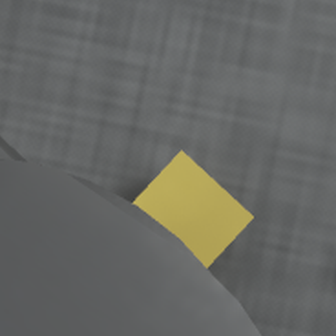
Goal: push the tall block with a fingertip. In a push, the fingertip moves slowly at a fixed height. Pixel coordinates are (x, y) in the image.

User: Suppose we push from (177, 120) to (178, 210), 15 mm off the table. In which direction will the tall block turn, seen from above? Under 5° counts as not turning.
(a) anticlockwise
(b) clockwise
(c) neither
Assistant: c
